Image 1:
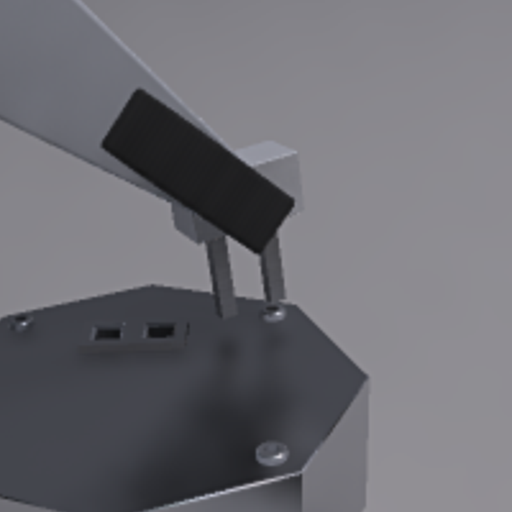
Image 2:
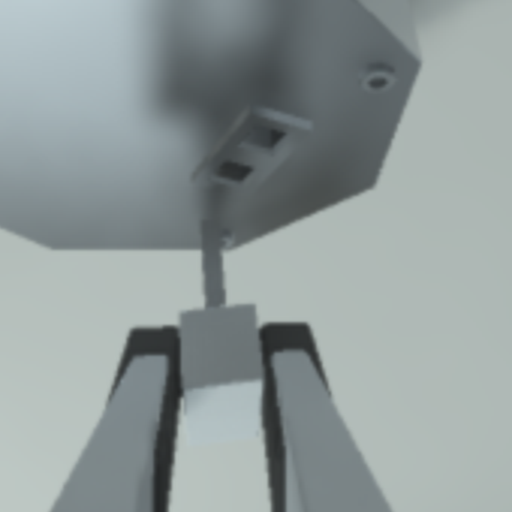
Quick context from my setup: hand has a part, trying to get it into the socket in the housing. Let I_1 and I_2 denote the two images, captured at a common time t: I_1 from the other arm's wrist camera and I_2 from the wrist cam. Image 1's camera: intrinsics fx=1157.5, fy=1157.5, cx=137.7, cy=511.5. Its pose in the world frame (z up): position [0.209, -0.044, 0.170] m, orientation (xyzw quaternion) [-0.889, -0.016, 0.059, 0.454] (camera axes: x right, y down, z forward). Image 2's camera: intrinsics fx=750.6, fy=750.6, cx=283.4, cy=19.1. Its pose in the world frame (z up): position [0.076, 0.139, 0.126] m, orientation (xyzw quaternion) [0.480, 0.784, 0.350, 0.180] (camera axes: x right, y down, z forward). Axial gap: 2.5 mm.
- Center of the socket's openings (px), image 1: (133, 331)
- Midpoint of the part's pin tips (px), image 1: (251, 306)
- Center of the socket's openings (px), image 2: (249, 158)
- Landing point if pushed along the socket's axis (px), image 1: (251, 316)
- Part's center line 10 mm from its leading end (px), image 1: (245, 265)
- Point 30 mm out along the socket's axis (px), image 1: (120, 203)
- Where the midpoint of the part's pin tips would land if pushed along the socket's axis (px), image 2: (210, 230)

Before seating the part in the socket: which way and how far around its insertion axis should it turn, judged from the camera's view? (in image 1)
clockwise 26°

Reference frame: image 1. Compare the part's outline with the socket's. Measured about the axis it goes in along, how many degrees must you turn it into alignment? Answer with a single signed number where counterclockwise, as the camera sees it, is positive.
-26 degrees
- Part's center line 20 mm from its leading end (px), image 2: (217, 338)
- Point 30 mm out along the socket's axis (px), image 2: (253, 326)
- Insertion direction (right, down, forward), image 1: [0.09, 0.81, 0.58]
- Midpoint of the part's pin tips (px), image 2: (210, 241)
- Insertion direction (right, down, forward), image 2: [-0.05, -0.72, 0.69]

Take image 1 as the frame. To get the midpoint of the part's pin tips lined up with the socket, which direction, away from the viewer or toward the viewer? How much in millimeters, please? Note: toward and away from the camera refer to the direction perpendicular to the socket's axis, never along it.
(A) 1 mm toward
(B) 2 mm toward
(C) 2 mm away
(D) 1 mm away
B

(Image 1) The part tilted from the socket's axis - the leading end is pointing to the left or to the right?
Right

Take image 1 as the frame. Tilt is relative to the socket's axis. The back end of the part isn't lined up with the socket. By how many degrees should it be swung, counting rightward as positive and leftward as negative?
+6°

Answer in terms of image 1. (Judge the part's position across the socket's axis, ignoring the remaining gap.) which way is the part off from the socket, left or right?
right

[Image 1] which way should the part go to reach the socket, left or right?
left

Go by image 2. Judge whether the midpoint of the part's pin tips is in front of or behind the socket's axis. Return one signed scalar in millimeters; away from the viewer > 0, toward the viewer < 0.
26

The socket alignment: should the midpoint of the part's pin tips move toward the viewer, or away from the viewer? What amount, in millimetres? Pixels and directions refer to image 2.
Toward, 26 mm
